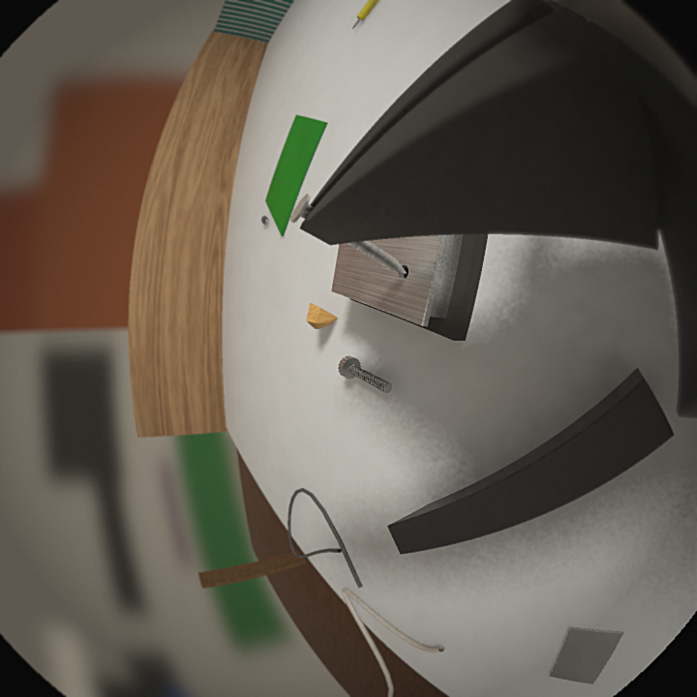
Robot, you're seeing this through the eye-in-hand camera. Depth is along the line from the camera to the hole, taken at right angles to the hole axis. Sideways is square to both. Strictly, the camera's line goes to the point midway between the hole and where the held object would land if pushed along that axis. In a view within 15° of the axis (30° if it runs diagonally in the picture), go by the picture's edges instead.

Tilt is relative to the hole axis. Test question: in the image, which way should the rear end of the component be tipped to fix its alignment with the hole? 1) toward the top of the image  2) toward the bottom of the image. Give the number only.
2
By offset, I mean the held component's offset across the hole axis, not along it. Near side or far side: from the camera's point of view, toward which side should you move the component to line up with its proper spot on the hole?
Far side
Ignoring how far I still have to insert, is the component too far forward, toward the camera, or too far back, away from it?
It's too far forward.
